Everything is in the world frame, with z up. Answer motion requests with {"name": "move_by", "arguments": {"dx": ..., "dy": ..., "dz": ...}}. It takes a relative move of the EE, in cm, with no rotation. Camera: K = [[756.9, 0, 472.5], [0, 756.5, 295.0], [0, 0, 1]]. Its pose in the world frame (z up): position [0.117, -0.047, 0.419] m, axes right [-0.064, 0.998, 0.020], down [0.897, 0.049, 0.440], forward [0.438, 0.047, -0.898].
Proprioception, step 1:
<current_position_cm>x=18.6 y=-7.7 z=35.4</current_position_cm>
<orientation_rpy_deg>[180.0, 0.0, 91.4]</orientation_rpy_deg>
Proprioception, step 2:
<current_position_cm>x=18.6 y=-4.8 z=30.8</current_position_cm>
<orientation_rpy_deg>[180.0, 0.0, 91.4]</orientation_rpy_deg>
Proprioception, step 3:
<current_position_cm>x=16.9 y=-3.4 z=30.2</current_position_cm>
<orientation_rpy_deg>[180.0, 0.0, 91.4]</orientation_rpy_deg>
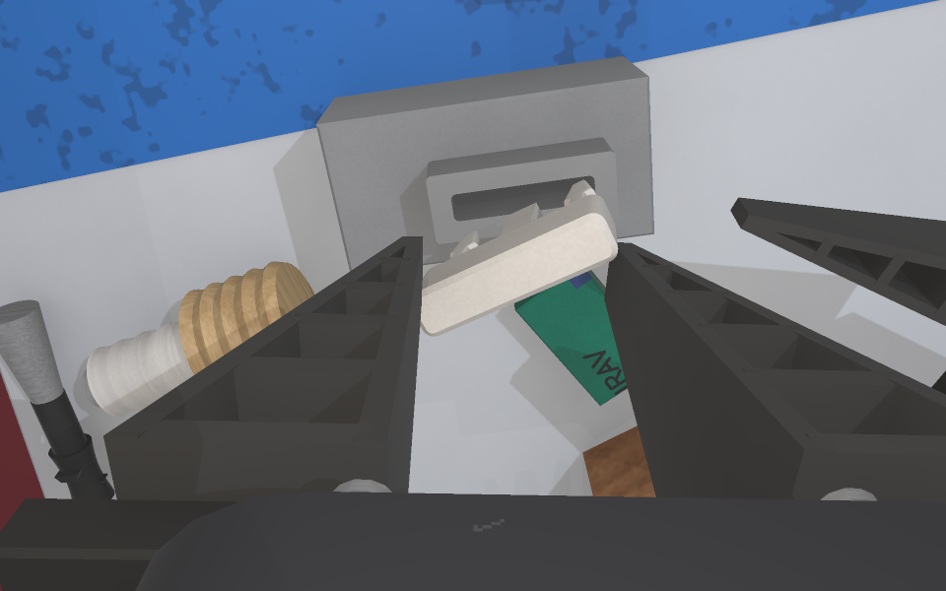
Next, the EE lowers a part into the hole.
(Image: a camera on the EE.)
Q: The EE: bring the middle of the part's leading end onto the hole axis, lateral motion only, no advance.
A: {"name": "move_by", "arguments": {"dx": 0.0, "dy": 0.0, "dz": 0.0}}
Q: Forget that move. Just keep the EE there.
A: {"name": "move_by", "arguments": {"dx": 0.0, "dy": 0.0, "dz": 0.0}}
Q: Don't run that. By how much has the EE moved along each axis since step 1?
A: x=-1.7 y=4.3 z=-5.2
